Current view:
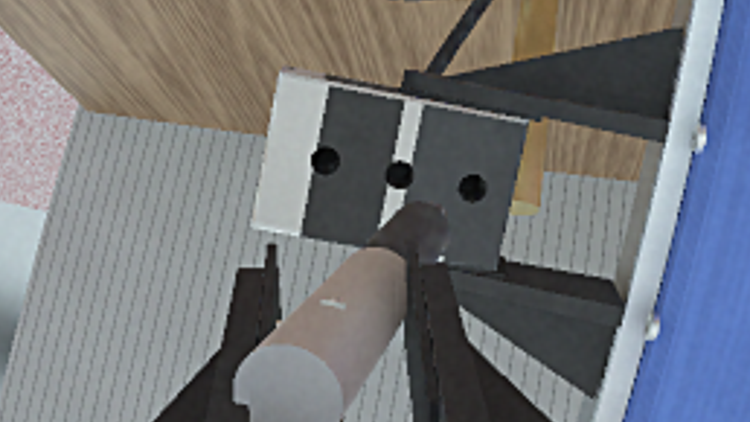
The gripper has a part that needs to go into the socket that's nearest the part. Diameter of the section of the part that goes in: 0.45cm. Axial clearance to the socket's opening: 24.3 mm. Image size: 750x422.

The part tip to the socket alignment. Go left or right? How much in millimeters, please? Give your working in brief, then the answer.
Tip at (431,216), socket at (399,175)
Gap along the axis ≈ 24.3 mm
Pushed straight in, it lands at (417,184)
Its miss has a component of 18.2 px right
Scale that way ≈ 5.82 px/mm
Offset = 18.2 / 5.82 = 3.1 mm
Answer: Left, 3.1 mm
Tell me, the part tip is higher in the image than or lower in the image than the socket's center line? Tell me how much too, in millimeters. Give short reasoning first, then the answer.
Tip at (431,216), socket at (399,175)
Gap along the axis ≈ 24.3 mm
Pushed straight in, it lands at (417,184)
Its miss has a component of 9.6 px down in the image
Scale that way ≈ 5.73 px/mm
Offset = 9.6 / 5.73 = 1.7 mm
Answer: Lower, 1.7 mm
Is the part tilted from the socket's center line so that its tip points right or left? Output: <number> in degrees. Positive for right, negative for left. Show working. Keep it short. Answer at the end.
Tip at (431,216)
50 mm back along its center line: (350,319)
If it were straight, that would be at (481,329)
The difference has a component of 129.7 px left
At about 10.21 px/mm, that's 129.7 / 10.21 = 12.7 mm
Its rear end leans asin(12.7 / 50) = 15° that way, so its tip points right
Answer: 15
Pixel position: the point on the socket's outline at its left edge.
(384,175)
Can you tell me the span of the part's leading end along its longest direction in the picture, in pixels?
30 px
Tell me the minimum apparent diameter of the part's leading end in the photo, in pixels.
29 px
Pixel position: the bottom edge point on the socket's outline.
(399,189)
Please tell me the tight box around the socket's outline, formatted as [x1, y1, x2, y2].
[384, 160, 414, 189]
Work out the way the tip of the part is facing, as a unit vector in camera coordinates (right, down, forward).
[0.22, -0.07, 0.97]
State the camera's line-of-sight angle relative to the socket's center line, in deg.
11 degrees
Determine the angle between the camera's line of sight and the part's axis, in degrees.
15 degrees
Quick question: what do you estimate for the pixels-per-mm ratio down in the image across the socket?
5.7
